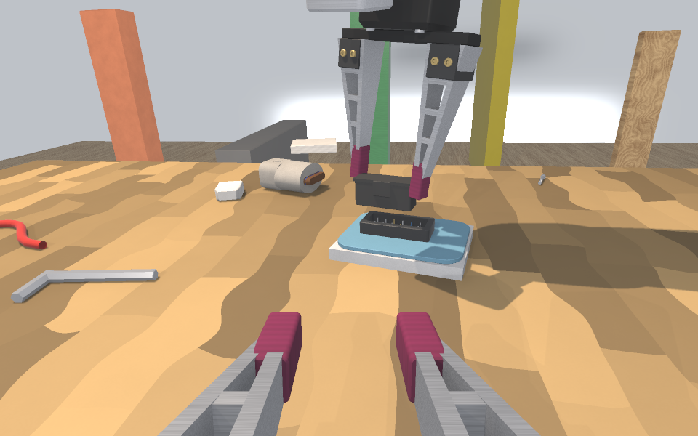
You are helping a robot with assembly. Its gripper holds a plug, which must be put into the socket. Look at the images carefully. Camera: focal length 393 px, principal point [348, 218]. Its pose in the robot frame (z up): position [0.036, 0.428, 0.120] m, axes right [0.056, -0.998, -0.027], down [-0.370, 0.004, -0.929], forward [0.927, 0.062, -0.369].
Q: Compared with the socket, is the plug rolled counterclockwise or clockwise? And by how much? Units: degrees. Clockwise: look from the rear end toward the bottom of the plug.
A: clockwise, 3 degrees
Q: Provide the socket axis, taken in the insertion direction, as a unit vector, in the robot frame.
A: [0.00, 0.00, -1.00]
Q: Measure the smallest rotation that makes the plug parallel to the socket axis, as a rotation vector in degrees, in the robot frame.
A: [0, 0, 0]
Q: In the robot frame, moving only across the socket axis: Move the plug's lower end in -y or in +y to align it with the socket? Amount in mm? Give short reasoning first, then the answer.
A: Move right ≈ 8.2 mm, along [-0.05, -1.00, 0.00]
Move away from the camera ≈ -1.3 mm, along [1.00, -0.05, 0.00]
y: 8.2 × -1.0 + -1.3 × -0.05 = -8.1 mm
=> -y, 8.1 mm
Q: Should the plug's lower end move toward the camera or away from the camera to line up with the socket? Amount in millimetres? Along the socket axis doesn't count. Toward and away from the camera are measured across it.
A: toward, 1.3 mm
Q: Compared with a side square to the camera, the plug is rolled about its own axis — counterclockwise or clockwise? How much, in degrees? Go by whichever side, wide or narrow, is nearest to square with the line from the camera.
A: clockwise, 20 degrees
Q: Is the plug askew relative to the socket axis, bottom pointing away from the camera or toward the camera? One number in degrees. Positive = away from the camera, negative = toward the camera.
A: 0
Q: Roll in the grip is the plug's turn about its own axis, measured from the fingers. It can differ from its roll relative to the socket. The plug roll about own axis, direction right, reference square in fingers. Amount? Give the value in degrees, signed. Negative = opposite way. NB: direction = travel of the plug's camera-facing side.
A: 18
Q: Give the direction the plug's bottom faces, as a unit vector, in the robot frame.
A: [0.00, 0.00, -1.00]
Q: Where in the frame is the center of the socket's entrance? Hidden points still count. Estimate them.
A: [397, 219]
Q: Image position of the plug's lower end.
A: [385, 204]
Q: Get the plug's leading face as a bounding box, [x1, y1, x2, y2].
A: [354, 198, 416, 211]
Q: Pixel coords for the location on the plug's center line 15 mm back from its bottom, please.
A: [385, 183]
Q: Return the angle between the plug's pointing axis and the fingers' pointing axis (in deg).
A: 6 degrees
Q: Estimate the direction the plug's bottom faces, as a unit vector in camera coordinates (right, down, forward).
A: [0.03, 0.93, 0.37]
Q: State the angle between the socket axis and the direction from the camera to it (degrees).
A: 68 degrees
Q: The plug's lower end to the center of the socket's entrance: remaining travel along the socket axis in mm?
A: 10.4 mm
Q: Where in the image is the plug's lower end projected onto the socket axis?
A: [397, 205]
